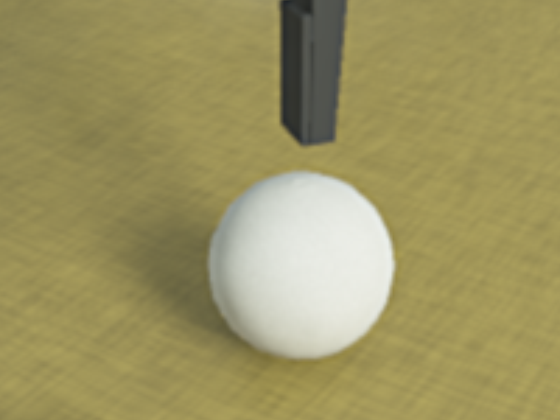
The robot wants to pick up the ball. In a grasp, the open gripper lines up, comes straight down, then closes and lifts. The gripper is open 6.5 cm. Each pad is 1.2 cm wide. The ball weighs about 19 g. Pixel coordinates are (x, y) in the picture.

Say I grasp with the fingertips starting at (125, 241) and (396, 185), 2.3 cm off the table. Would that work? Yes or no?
No
